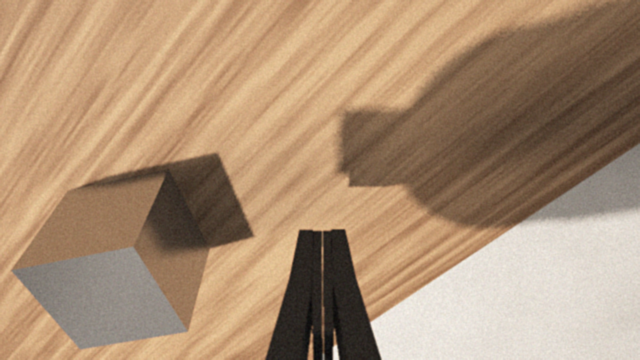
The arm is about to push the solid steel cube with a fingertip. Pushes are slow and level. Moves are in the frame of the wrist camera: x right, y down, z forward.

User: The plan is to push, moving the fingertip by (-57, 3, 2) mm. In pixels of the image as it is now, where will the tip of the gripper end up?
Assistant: (128, 256)

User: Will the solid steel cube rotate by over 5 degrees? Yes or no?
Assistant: Yes

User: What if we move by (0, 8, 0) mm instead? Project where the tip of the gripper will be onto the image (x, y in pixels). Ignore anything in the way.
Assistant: (322, 275)

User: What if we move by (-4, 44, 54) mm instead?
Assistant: (312, 337)

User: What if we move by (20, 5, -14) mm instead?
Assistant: (399, 273)

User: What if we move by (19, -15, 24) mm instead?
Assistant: (377, 195)

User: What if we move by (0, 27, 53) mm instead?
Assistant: (321, 297)
